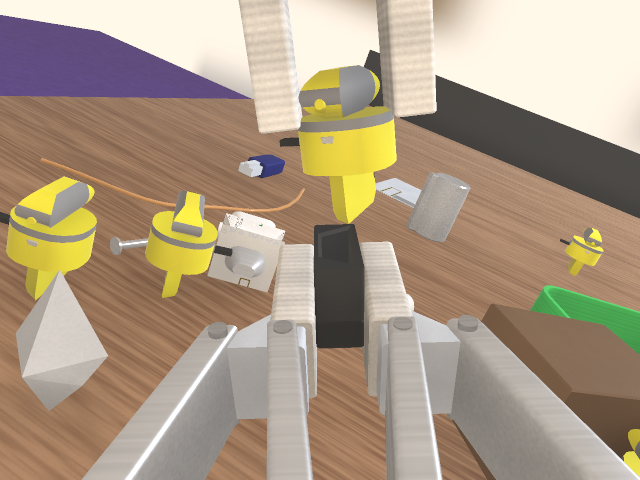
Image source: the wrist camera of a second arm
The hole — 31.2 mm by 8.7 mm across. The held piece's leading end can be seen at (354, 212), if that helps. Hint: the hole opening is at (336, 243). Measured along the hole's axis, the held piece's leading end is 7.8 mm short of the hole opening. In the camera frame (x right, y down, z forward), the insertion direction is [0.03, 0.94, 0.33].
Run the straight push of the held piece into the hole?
Not yet. Tilt the held piece's back end 5 degrees to the right, pivoting on its tip. Twist it 25 degrees anticlockwise, as seen from its back end. Move the held piece 5.4 mm to the left and 6.3 mm toward the viewer. Then slide it straight in.
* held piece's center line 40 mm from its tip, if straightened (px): (353, 71)
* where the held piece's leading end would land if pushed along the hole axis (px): (354, 236)
